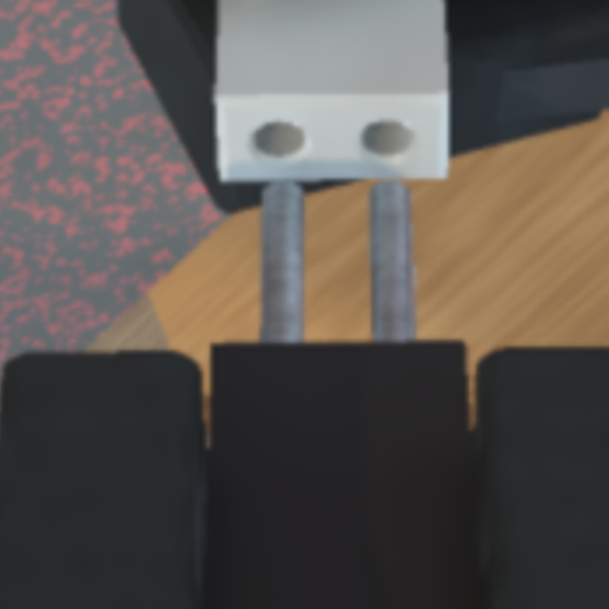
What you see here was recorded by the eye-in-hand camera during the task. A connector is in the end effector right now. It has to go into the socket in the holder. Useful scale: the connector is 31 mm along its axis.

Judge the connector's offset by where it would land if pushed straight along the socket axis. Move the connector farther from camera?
No
